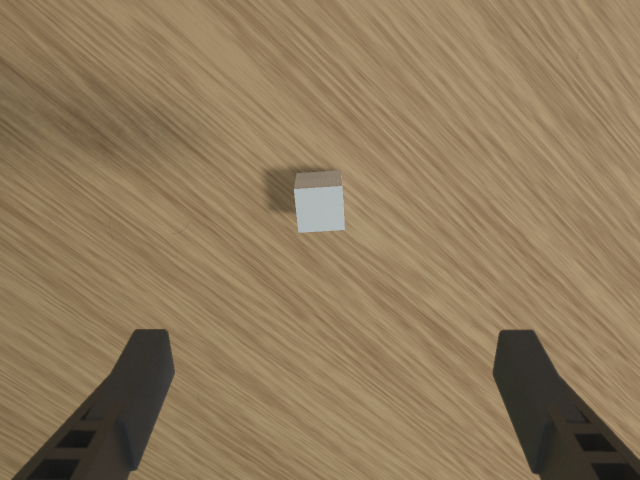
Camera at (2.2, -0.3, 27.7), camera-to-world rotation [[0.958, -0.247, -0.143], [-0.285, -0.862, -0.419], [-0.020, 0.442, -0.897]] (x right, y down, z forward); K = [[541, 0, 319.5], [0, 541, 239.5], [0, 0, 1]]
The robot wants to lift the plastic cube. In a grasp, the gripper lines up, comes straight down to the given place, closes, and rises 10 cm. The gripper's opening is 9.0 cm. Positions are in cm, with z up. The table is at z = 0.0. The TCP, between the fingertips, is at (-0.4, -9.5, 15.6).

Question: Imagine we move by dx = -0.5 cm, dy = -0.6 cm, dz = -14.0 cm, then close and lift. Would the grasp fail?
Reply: No.
